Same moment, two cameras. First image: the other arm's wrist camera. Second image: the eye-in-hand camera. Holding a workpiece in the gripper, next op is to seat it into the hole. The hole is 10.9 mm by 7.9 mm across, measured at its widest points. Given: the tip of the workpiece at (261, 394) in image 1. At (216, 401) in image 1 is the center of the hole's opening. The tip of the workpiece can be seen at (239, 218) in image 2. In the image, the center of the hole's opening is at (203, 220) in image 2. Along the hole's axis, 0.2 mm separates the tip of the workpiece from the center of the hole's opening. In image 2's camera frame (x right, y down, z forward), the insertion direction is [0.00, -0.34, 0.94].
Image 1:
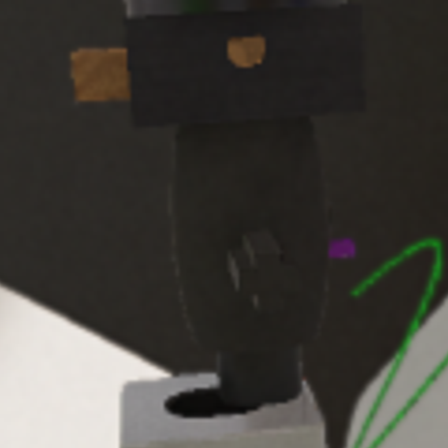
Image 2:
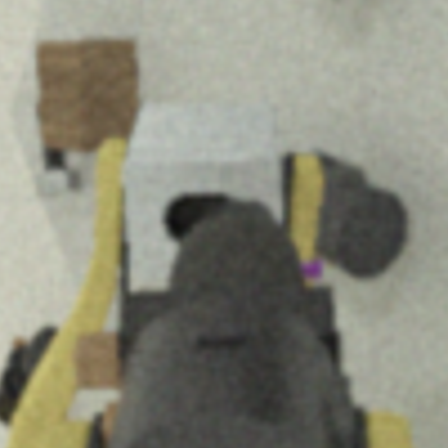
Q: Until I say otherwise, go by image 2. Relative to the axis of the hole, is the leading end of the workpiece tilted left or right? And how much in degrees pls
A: 0°

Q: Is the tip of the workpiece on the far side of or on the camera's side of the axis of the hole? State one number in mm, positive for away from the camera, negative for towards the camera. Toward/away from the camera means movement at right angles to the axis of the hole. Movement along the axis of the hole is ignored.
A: -1

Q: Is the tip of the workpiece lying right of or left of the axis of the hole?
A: right

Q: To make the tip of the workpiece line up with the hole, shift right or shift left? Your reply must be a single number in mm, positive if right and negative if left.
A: -5

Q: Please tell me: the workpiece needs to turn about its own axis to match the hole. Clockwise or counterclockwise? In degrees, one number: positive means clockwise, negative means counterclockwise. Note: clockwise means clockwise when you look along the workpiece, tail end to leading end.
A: 0

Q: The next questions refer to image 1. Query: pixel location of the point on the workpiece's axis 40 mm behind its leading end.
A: (239, 35)

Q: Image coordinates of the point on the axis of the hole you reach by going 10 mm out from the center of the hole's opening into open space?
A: (210, 316)

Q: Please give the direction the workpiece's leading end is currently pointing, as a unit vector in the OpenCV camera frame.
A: [0.06, 0.97, 0.23]

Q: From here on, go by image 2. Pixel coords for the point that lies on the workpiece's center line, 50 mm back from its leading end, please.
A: (226, 425)

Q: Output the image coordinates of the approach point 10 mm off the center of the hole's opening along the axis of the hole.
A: (199, 252)

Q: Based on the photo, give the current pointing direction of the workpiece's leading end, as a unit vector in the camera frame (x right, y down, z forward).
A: [0.00, -0.34, 0.94]

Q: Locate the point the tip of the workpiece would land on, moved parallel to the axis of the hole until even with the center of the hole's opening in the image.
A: (239, 218)

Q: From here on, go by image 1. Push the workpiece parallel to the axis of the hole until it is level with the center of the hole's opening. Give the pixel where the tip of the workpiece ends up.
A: (261, 396)
